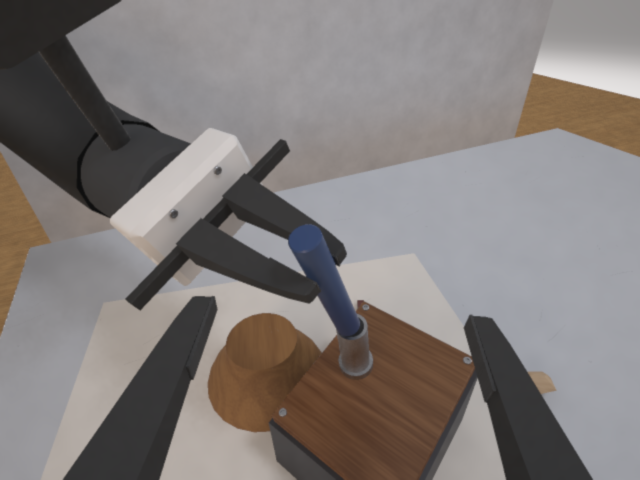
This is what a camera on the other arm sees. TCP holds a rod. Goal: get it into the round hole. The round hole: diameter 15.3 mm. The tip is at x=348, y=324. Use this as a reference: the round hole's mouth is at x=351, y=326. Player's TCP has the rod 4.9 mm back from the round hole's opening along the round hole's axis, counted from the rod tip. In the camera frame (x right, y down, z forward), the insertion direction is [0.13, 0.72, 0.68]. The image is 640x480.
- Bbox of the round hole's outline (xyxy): [338, 315, 364, 337]
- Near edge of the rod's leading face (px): x=349, y=335
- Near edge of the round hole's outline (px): x=352, y=337
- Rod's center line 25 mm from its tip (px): x=338, y=306
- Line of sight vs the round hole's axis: 34°
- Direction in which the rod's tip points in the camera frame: [0.26, 0.58, 0.77]
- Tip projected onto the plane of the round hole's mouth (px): x=348, y=329
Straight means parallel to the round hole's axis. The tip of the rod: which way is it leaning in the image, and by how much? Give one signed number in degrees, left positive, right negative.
-8°
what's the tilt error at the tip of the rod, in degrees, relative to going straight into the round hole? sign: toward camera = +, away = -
-9°
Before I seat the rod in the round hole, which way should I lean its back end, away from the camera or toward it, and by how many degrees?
Away from the camera, by 9 degrees.
